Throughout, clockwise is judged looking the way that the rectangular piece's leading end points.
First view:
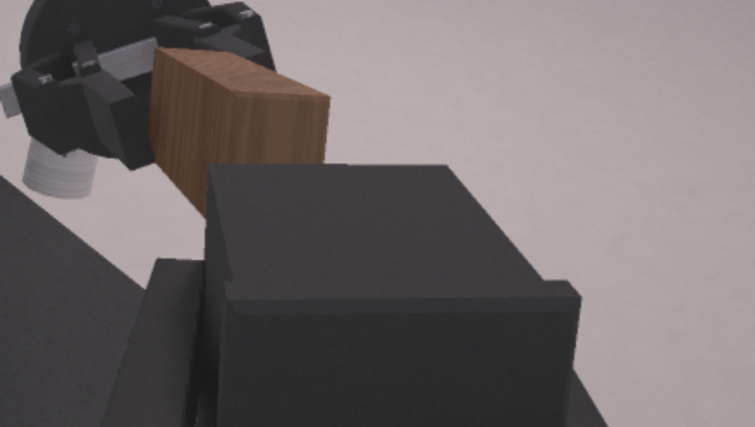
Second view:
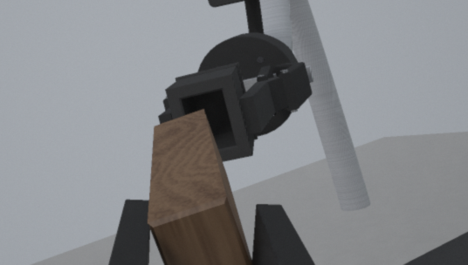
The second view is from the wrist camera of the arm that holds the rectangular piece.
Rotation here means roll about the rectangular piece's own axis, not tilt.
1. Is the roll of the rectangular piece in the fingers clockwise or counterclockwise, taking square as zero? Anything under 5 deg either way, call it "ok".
Counterclockwise

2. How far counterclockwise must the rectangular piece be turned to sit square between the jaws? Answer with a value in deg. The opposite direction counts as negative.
-22

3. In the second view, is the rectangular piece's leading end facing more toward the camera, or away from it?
Away
